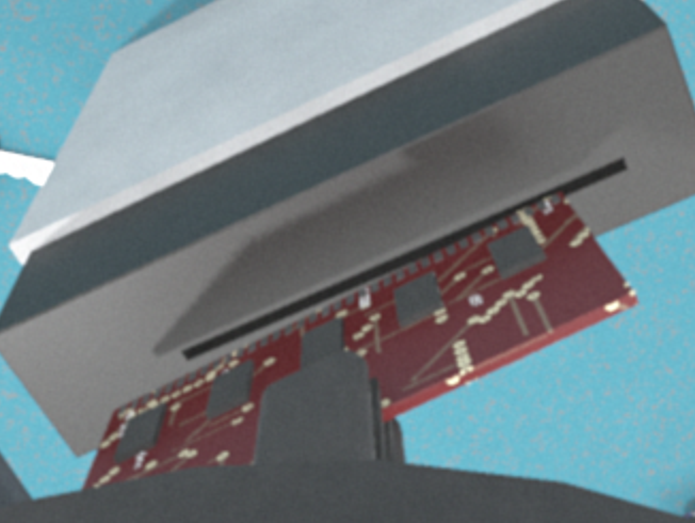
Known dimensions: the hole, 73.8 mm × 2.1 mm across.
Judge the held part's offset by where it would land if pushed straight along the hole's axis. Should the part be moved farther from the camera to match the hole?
No
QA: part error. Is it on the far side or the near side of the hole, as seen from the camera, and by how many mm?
Far side, 2 mm
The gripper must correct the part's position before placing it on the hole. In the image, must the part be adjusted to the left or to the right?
To the right
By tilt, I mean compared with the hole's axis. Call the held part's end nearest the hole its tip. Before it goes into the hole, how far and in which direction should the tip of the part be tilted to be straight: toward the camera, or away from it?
8° toward the camera
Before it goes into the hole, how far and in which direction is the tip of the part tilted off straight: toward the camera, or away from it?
8° away from the camera
